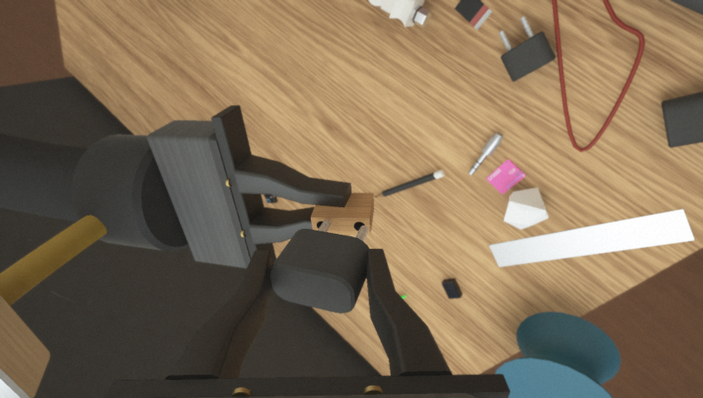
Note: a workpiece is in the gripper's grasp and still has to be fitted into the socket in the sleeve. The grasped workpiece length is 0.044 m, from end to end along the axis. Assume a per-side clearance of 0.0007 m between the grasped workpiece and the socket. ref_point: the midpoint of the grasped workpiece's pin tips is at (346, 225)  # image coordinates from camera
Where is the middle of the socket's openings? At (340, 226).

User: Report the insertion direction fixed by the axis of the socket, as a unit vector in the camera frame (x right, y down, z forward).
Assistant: [0.14, -0.54, 0.83]
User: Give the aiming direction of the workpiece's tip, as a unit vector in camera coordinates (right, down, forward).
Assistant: [0.33, -0.54, 0.77]
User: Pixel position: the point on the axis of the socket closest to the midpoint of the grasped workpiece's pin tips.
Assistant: (339, 231)
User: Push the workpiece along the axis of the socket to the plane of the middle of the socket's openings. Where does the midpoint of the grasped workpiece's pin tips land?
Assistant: (347, 220)
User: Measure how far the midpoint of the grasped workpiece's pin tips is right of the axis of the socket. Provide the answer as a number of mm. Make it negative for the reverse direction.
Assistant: 2.5
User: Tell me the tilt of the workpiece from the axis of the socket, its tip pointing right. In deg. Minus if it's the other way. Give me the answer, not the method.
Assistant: 10
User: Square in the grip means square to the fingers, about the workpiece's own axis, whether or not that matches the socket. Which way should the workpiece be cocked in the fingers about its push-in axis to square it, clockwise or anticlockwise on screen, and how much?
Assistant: clockwise, 3°
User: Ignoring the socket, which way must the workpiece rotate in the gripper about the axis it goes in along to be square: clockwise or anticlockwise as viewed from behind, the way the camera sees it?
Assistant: clockwise
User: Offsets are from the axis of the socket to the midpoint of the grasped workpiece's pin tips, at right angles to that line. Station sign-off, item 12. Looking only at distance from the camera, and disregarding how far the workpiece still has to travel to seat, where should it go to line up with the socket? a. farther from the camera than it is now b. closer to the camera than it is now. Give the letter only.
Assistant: a
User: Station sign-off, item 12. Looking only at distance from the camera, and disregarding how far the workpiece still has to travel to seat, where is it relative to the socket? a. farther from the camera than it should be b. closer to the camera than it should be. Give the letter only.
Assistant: b
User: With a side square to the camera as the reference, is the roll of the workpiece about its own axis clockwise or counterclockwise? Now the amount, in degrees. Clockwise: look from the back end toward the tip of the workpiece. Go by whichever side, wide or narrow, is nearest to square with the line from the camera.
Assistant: 26° counterclockwise
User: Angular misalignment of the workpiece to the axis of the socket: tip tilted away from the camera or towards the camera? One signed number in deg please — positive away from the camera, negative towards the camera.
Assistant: -4
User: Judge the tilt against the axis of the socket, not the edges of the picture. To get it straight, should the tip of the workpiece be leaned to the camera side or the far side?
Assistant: Lean it 4° to the far side.
